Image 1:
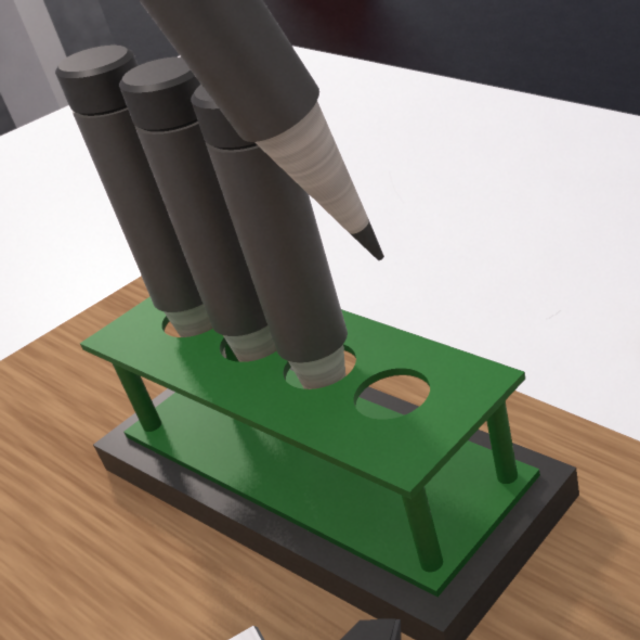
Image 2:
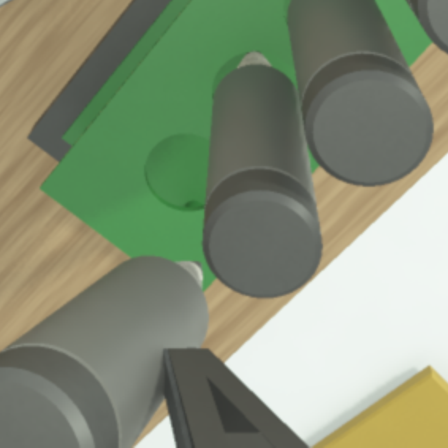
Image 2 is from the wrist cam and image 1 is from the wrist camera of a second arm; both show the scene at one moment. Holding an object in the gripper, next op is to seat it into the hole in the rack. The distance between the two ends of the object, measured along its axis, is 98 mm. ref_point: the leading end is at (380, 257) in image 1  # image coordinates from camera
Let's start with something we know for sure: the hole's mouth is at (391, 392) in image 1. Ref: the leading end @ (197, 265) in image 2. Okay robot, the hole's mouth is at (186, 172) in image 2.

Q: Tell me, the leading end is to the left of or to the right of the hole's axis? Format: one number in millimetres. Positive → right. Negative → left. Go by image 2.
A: +3.8
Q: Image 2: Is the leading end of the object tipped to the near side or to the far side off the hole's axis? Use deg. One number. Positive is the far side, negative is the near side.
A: +16
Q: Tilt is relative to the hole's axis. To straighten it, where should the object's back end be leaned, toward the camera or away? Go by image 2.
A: It should be leaned away from the camera.
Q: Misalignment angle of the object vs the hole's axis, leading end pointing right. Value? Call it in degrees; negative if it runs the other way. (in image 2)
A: +9
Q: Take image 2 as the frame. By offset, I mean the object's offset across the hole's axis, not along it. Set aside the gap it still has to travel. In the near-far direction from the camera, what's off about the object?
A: It's too far from the camera.
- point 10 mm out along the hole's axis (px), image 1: (382, 357)
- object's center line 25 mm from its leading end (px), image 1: (316, 164)
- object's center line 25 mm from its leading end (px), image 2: (169, 295)
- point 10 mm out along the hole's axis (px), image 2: (184, 192)
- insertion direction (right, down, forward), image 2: [0.19, -0.25, 0.95]
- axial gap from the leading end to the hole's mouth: 32.5 mm
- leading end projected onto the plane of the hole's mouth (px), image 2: (203, 192)
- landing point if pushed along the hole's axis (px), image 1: (410, 380)
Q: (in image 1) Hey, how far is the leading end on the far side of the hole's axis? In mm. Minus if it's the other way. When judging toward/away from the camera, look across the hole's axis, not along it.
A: +2.6
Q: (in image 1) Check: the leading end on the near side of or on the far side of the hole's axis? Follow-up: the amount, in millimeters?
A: 2.6 mm to the far side
